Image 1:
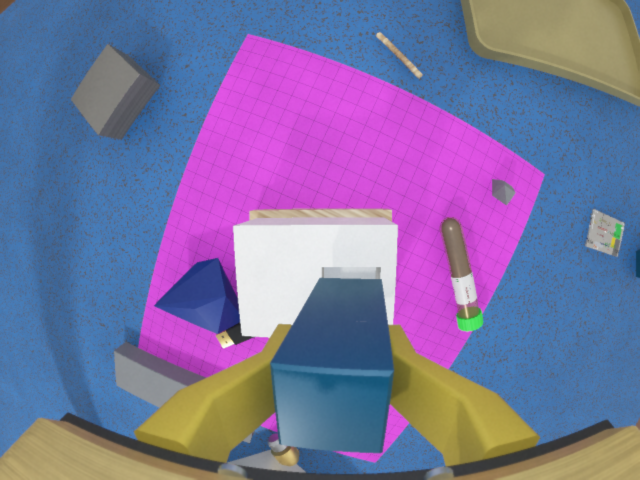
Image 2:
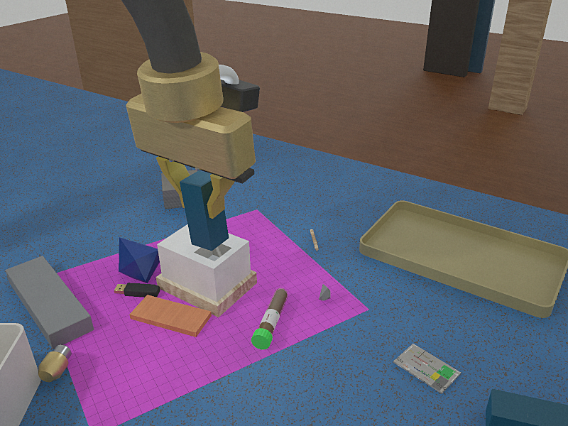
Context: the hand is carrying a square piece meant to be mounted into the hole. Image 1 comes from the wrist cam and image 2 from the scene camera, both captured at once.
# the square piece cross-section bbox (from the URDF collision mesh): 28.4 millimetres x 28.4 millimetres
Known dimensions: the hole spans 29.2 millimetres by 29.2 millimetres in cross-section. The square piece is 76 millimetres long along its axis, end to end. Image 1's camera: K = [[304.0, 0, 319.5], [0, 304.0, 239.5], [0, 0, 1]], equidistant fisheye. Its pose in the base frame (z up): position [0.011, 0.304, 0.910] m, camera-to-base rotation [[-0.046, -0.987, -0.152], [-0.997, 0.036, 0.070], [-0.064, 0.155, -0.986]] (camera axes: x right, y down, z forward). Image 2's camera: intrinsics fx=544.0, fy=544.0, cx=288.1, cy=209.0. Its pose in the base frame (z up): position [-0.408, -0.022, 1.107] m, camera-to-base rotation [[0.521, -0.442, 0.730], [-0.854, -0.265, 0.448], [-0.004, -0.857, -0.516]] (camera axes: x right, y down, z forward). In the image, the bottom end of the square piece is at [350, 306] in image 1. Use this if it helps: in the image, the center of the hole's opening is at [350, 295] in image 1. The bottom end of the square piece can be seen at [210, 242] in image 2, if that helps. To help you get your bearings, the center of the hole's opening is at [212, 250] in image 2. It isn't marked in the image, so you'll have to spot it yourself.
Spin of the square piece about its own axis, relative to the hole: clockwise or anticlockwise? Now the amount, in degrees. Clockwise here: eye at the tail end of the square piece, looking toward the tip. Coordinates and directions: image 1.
0°
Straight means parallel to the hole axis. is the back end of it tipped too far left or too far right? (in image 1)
left
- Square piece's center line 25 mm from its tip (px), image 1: [346, 330]
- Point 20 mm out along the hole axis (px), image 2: [211, 234]
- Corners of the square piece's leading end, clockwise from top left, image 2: [193, 245], [209, 233], [227, 239], [211, 251]
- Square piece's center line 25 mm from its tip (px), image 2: [207, 221]
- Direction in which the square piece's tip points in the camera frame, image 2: [0.08, 0.88, 0.47]
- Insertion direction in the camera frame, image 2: [0.00, 0.86, 0.52]
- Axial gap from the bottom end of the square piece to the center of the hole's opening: 1.15 cm
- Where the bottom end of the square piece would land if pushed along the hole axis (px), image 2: [211, 250]
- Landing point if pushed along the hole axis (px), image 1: [349, 298]
